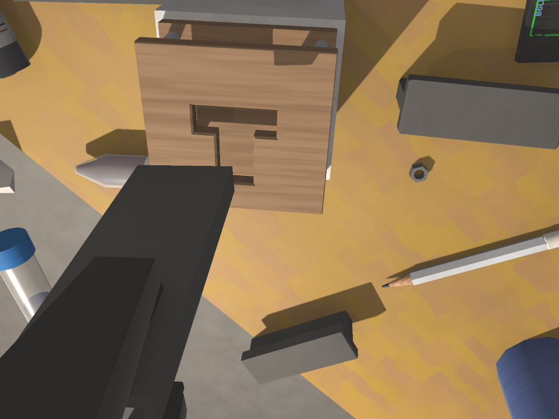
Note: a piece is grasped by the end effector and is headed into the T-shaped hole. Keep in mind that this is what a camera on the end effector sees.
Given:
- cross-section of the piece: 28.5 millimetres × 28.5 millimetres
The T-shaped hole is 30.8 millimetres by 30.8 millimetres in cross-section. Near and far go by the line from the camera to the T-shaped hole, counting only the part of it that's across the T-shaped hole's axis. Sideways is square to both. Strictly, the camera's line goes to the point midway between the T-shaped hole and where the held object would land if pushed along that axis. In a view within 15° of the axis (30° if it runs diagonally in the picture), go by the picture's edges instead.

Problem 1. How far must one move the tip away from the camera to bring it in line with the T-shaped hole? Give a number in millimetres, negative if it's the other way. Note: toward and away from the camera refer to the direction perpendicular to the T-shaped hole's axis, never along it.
-4.8
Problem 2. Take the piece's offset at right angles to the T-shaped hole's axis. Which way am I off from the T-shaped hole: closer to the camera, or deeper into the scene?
Deeper into the scene.
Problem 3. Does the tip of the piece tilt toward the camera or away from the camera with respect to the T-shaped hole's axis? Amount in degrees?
0°
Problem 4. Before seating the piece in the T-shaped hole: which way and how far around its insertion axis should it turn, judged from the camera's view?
clockwise 4°
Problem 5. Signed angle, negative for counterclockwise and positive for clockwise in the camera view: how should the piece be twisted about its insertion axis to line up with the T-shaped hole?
4°
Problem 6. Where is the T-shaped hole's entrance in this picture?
(234,147)
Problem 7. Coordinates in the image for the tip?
(191,204)
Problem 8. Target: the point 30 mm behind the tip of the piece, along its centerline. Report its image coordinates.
(164,265)
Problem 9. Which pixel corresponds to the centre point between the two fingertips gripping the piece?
(148,337)
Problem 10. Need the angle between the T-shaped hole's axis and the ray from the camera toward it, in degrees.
28°
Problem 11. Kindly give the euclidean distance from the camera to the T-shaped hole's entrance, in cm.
18.7 cm
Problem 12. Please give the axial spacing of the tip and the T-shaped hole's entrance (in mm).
37.0 mm
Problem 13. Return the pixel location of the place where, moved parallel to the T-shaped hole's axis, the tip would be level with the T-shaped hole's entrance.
(214,151)
